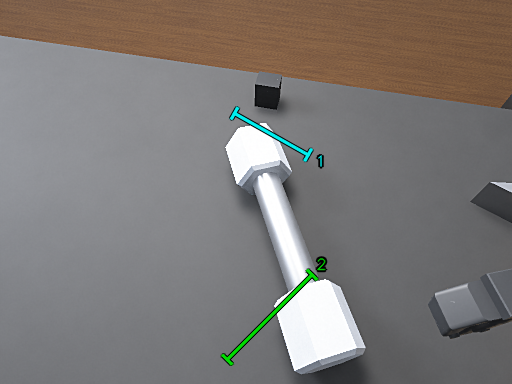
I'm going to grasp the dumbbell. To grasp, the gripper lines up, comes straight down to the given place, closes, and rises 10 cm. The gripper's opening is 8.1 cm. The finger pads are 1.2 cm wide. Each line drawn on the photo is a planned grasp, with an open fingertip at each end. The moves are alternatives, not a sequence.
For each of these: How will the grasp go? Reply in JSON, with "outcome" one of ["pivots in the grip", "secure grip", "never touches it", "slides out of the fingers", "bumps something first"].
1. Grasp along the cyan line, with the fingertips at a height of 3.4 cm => {"outcome": "slides out of the fingers"}
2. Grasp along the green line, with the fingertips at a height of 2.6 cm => {"outcome": "bumps something first"}
